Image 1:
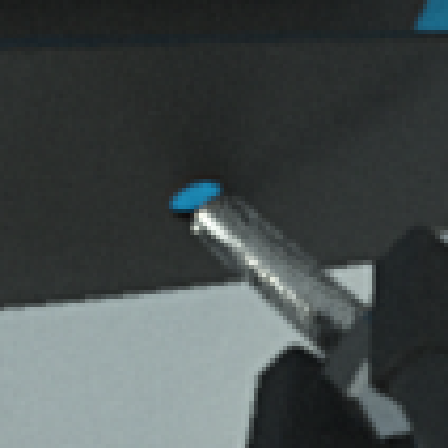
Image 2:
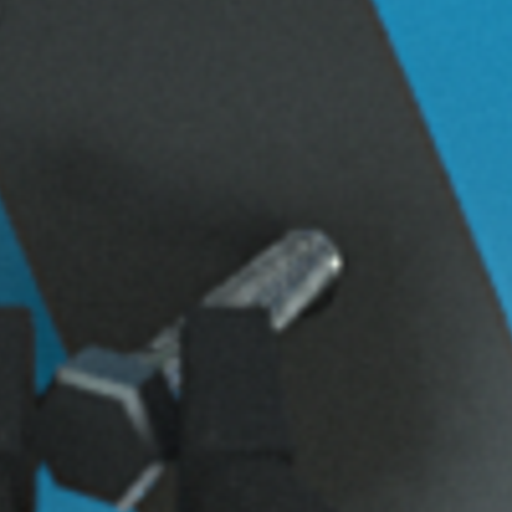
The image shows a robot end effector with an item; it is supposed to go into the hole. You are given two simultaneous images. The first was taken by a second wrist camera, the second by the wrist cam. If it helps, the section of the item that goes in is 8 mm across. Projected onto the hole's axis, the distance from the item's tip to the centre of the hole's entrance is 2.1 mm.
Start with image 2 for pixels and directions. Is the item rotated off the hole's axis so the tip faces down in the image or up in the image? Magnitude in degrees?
13 deg up
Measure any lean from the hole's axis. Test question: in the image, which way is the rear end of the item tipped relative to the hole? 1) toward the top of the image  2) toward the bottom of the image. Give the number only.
2
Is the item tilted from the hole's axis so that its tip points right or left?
Right
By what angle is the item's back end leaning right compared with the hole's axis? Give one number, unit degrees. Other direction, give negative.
-29
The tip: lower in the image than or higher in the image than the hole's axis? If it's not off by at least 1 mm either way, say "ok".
Higher
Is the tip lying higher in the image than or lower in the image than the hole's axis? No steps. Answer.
Higher
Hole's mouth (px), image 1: (197, 202)
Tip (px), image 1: (218, 218)
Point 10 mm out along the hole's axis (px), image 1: (218, 256)
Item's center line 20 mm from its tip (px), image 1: (272, 266)
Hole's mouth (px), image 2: (304, 285)
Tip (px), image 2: (309, 258)
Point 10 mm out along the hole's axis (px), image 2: (317, 292)
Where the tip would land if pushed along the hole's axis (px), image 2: (306, 257)
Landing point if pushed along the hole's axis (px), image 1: (214, 208)
